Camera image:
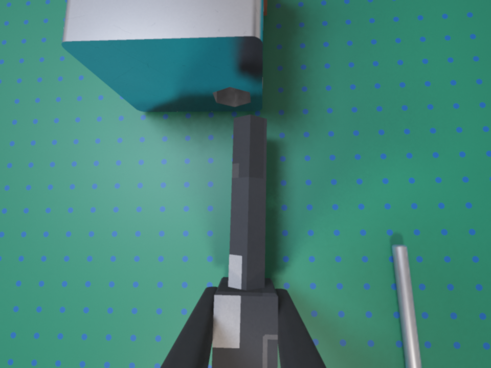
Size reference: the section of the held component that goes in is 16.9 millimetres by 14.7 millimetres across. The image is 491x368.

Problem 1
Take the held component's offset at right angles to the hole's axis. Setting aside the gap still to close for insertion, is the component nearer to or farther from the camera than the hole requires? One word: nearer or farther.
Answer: nearer
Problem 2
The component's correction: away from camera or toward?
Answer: Away from the camera.
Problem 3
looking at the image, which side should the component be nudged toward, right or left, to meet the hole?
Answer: left
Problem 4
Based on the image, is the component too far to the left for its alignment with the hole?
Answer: No
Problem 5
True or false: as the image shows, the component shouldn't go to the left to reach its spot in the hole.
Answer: False
